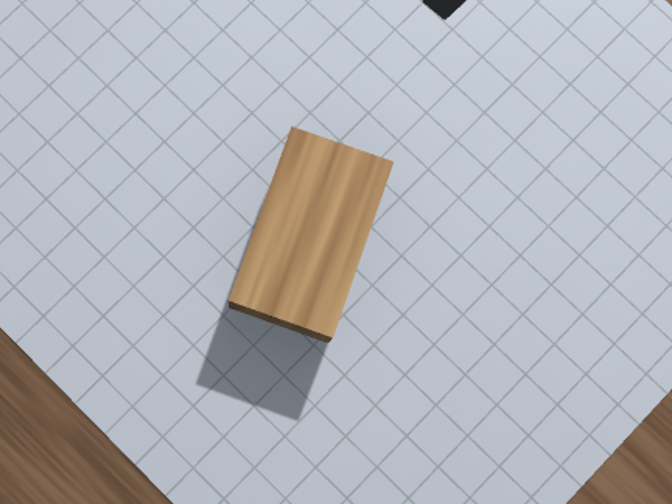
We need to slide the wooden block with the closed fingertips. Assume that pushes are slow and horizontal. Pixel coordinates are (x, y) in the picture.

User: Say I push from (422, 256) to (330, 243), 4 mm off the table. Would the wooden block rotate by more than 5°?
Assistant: No
